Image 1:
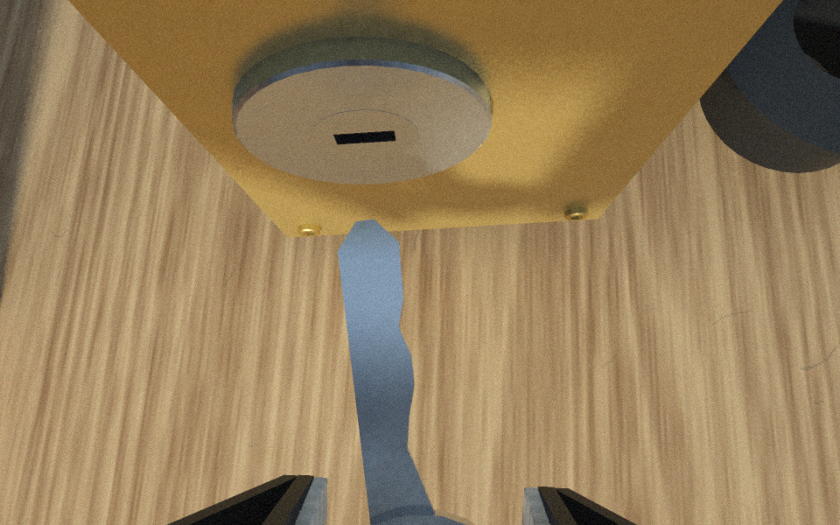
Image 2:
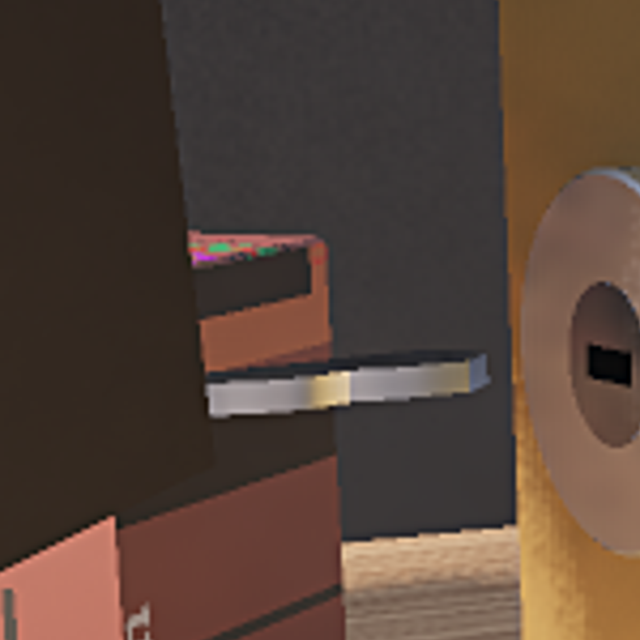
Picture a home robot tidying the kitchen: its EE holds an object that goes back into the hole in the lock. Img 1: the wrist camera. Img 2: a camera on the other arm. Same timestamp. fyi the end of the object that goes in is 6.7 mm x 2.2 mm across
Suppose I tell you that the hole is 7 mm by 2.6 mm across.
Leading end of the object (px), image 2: (479, 366)
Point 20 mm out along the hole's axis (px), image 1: (370, 306)
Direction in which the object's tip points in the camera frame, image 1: [-0.15, -0.96, 0.24]
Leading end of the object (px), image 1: (365, 223)
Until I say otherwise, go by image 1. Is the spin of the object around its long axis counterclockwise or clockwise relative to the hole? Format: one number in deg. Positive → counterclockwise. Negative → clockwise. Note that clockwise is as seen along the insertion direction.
-1
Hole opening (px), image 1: (365, 137)
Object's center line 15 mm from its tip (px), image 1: (384, 358)
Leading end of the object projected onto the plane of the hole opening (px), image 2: (608, 355)
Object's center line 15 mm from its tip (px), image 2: (298, 386)
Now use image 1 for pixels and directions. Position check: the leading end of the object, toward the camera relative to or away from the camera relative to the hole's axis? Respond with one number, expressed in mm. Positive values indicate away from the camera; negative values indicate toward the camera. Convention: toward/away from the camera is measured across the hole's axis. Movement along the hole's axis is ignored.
-0.7
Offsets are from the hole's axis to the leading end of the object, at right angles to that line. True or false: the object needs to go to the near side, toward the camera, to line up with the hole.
False
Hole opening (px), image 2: (609, 365)
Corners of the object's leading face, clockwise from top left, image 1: (355, 221), (373, 218), (375, 225), (358, 227)
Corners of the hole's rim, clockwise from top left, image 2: (586, 343), (631, 353), (632, 387), (587, 377)
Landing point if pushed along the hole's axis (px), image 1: (363, 134)
